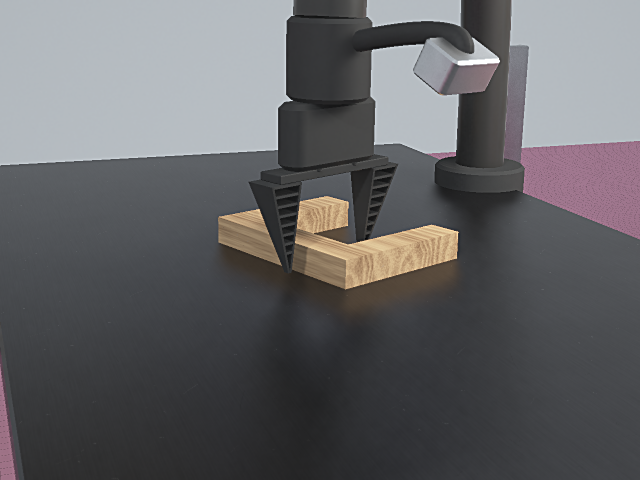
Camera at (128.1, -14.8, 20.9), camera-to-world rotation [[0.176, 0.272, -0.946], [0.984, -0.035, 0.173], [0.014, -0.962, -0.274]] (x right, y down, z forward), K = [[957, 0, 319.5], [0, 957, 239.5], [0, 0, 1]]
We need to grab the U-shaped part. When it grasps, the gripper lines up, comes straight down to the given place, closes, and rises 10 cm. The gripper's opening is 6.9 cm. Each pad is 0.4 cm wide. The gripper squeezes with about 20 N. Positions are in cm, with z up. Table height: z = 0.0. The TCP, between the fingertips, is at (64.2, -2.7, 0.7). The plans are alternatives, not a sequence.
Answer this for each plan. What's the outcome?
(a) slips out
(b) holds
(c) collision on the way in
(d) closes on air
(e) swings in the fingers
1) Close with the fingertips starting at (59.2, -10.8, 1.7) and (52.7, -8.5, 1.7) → a
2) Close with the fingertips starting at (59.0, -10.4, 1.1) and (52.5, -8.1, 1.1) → a
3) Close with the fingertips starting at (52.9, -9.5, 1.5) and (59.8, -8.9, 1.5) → a
